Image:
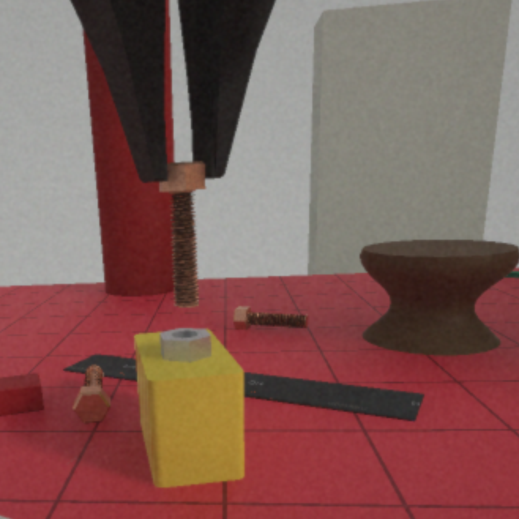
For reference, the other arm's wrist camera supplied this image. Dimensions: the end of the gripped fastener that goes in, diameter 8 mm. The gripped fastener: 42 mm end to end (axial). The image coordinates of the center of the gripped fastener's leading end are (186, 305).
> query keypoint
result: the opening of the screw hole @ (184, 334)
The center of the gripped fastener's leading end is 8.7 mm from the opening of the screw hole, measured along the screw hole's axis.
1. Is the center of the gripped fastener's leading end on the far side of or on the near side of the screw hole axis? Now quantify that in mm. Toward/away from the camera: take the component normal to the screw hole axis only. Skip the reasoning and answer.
2 mm to the far side

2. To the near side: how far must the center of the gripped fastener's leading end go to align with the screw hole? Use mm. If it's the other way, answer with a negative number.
2

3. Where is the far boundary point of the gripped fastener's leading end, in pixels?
(186, 302)

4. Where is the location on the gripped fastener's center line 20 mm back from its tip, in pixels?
(184, 239)

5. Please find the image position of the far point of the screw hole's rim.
(184, 330)

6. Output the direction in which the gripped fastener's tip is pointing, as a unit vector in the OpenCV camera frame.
[0.06, 0.95, 0.31]

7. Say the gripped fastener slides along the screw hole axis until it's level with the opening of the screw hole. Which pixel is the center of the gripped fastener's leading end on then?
(187, 332)
